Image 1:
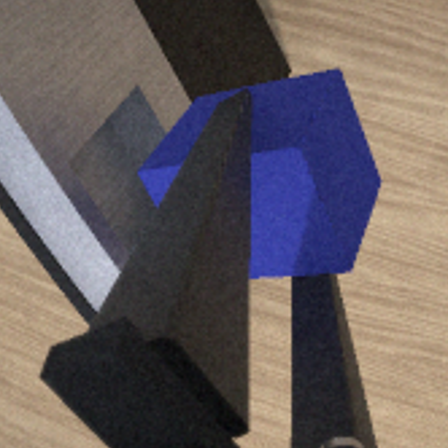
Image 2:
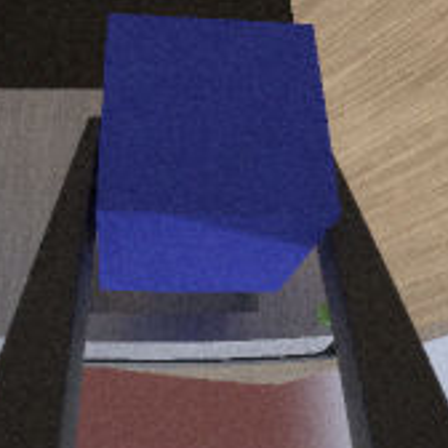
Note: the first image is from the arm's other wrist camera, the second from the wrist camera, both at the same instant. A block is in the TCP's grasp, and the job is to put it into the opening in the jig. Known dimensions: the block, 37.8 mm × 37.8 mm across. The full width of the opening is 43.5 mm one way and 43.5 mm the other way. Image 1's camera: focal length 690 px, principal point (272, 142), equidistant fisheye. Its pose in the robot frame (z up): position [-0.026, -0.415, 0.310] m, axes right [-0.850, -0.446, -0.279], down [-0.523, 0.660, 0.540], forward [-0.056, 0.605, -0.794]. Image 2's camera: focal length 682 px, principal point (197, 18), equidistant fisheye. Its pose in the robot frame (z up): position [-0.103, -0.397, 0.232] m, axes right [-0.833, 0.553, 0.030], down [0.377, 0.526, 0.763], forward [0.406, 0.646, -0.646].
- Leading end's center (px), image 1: (196, 187)
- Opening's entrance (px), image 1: (142, 180)
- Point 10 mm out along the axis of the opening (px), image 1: (168, 173)
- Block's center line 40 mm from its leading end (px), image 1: (326, 169)
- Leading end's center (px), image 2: (188, 210)
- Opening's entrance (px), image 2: (165, 230)
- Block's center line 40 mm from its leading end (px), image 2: (212, 124)
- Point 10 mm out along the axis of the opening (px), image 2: (165, 214)
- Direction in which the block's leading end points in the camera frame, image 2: [-0.12, 0.61, 0.78]
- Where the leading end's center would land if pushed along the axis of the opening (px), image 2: (186, 241)
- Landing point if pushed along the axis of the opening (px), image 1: (147, 199)
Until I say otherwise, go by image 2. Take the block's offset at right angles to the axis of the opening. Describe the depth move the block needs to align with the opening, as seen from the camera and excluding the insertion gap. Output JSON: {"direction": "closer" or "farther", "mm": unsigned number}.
{"direction": "farther", "mm": 3}
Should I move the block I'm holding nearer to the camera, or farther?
I should move it farther.
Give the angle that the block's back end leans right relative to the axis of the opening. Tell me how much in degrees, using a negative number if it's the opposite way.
+5
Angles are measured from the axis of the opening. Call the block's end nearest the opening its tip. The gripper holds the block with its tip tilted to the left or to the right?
The tip is tilted to the left.
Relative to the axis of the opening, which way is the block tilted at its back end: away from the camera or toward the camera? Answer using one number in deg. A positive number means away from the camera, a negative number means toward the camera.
-2
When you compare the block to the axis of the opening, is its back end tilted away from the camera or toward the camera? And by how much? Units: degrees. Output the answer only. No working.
Toward, 2 deg
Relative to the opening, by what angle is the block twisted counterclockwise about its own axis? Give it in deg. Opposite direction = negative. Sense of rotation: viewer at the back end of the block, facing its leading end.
0
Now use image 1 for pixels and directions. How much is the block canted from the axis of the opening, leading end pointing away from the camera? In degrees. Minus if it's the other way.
0
